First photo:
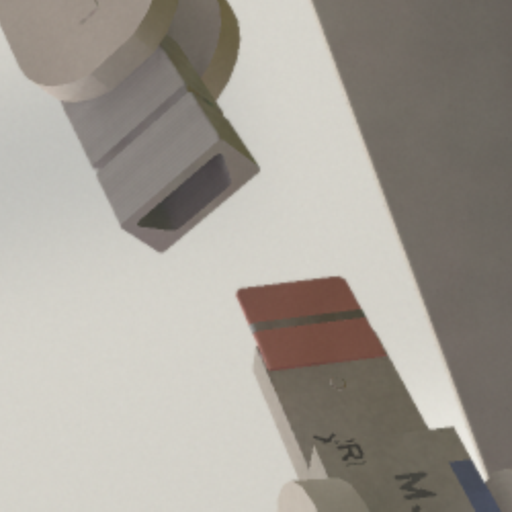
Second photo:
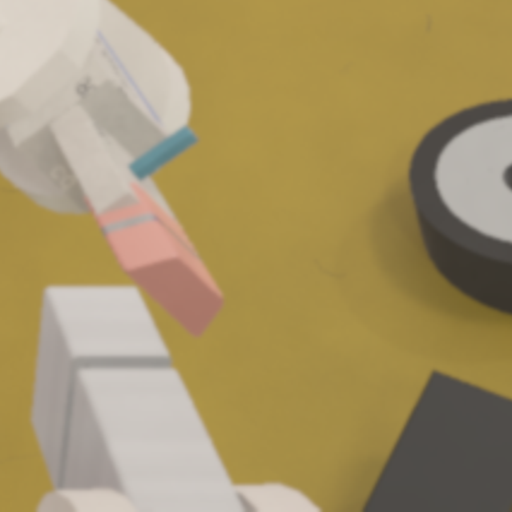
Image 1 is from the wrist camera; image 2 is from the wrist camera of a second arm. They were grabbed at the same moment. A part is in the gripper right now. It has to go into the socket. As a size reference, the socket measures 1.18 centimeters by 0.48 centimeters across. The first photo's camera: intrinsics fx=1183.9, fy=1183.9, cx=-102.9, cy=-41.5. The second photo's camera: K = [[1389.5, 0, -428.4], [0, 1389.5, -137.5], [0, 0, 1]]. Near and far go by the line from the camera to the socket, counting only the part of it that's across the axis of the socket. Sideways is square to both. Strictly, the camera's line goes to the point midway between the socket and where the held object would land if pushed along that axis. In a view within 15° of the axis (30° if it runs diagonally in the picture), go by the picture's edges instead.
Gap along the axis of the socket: 8.5 mm
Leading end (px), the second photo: [181, 292]

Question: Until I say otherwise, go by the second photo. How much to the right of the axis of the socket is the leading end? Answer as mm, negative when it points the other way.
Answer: 9.7
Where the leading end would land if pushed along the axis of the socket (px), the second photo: [217, 360]
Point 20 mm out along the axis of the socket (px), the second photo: [24, 211]
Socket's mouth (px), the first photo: [190, 198]
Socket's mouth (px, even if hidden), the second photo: [83, 357]
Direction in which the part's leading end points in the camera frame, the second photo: [0.01, 0.43, -0.90]

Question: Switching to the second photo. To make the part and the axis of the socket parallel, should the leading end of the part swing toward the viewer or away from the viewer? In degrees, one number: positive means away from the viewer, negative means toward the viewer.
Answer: -5

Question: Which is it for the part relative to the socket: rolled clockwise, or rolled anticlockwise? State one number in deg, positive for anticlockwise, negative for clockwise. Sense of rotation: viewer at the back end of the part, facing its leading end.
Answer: -42

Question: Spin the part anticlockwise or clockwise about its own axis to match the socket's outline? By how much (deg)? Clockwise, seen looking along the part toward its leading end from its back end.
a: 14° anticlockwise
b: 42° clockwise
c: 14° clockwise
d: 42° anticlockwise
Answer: d
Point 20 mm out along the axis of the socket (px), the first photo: [276, 349]
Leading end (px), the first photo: [287, 296]
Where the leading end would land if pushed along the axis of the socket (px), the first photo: [251, 237]

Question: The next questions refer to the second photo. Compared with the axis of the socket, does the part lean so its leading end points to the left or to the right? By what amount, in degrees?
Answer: Right, 2°
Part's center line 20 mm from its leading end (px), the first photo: [370, 469]
